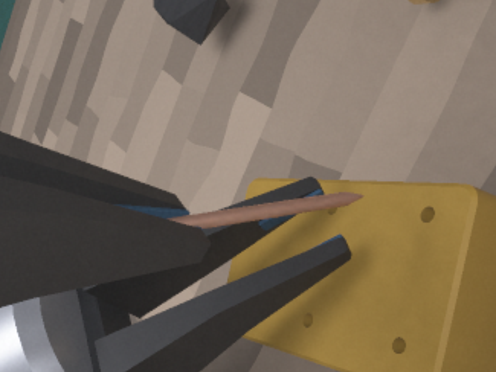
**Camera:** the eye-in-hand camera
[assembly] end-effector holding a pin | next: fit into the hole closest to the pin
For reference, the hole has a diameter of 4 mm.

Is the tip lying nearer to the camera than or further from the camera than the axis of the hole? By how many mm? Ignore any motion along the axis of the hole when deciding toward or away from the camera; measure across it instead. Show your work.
Tip at (363, 196), hole at (427, 214)
Gap along the axis ≈ 18.7 mm
Pushed straight in, it lands at (415, 213)
Its miss has a component of 11.9 px further from the camera
Scale that way ≈ 3.35 px/mm
Offset = 11.9 / 3.35 = 3.6 mm
So: 3.6 mm further
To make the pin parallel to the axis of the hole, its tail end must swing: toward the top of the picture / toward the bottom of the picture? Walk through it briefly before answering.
Tip at (363, 196)
30 mm back along its center line: (245, 214)
If it were straight, that would be at (262, 161)
The difference has a component of 56.5 px toward the bottom of the picture
At about 4.96 px/mm, that's 56.5 / 4.96 = 11.4 mm
Its tail end leans asin(11.4 / 30) = 22° that way, so its tip points toward the top of the picture
So: up
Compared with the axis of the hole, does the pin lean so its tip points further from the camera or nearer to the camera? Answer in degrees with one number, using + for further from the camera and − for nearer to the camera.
-5
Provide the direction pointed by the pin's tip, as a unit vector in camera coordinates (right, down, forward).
[0.90, -0.17, 0.40]
